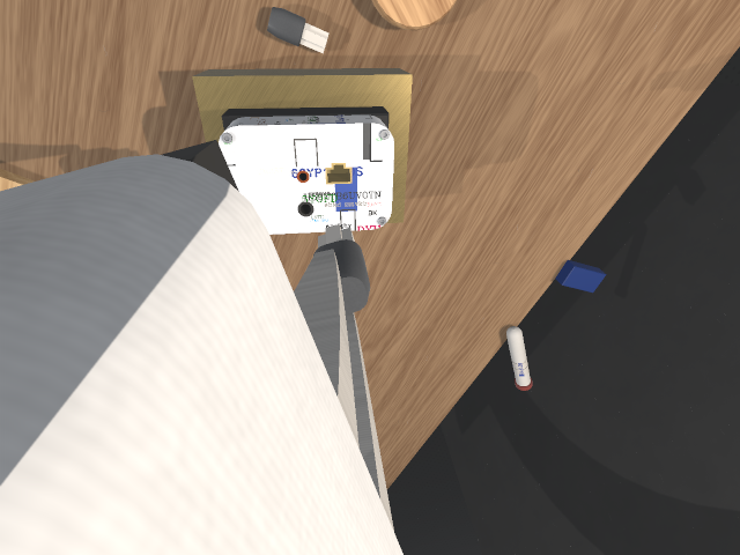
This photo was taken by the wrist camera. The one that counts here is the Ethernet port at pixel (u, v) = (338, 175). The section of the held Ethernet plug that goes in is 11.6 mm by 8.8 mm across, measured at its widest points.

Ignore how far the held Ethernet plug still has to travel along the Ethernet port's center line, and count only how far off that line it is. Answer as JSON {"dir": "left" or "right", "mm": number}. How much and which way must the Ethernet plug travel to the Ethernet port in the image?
{"dir": "right", "mm": 4.7}
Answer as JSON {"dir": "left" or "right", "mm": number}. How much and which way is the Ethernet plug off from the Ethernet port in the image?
{"dir": "left", "mm": 4.7}
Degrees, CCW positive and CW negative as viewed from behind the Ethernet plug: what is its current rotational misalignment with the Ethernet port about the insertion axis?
14°
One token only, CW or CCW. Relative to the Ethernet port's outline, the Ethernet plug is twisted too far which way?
CCW
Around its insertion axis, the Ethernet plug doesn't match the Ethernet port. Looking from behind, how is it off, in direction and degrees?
Counter-clockwise by 14°
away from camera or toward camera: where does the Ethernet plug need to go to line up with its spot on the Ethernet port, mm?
away from camera, 5.0 mm
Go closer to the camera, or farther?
Farther.
